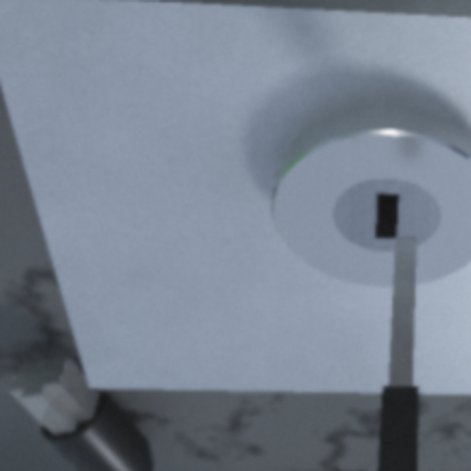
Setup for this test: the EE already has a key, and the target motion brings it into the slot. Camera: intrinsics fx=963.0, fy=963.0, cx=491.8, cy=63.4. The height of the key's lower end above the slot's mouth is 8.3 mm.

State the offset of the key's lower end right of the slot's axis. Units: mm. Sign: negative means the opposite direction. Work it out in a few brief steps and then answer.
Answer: Leading end at x=405, y=243, slot at x=387, y=216
Gap along the axis ≈ 8.3 mm
Pushed straight in, it lands at x=407, y=195
Its miss has a component of 19.6 px right
Scale that way ≈ 7.43 px/mm
Offset = 19.6 / 7.43 = 2.6 mm
Answer: 2.6
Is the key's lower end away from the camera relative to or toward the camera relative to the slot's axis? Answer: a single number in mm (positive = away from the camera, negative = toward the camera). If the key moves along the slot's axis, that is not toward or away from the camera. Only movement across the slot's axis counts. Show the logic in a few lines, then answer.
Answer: Leading end at x=405, y=243, slot at x=387, y=216
Gap along the axis ≈ 8.3 mm
Pushed straight in, it lands at x=407, y=195
Its miss has a component of 21.3 px toward the camera
Scale that way ≈ 5.08 px/mm
Offset = 21.3 / 5.08 = 4.2 mm
Answer: -4.2
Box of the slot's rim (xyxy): [375, 192, 399, 238]
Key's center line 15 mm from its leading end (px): x=402, y=344
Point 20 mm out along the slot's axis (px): x=379, y=341
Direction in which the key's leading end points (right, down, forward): [-0.04, -0.63, 0.78]
